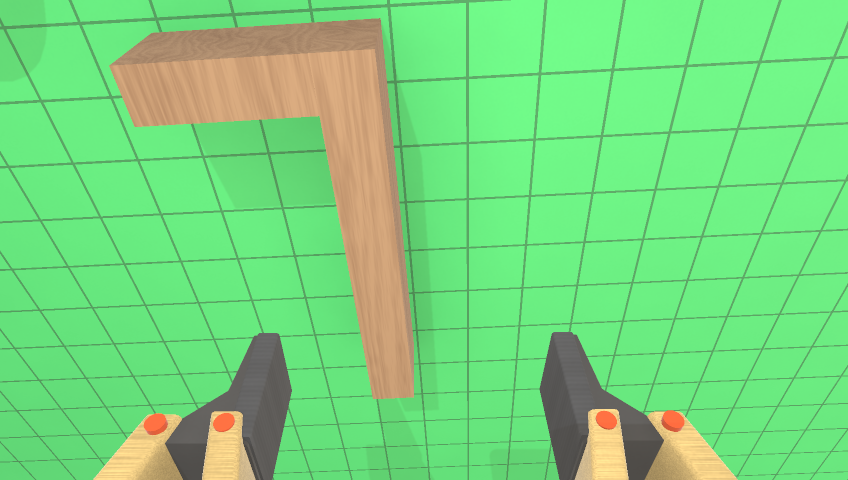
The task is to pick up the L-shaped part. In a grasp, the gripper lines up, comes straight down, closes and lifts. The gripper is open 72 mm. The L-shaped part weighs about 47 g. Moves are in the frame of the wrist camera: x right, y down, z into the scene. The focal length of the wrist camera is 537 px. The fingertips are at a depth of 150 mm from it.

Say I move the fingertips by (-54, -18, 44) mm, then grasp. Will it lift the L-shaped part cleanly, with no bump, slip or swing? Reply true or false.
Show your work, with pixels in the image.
Open fingertips: (168, 284) and (368, 284)
Their height above the table: 11 mm
Way in: a finger hits the L-shaped part at (370, 338).
Answer: false

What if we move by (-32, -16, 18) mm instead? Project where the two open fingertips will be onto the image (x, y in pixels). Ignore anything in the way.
(197, 297) and (428, 297)

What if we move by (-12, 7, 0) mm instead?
(242, 386) and (501, 384)
